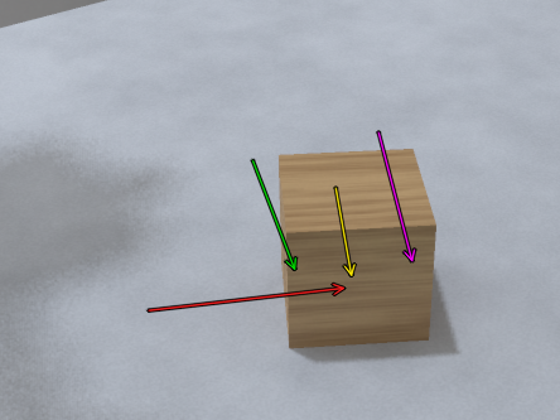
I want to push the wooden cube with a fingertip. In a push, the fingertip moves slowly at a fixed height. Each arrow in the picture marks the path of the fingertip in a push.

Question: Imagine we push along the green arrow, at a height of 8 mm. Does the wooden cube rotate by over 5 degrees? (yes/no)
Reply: yes
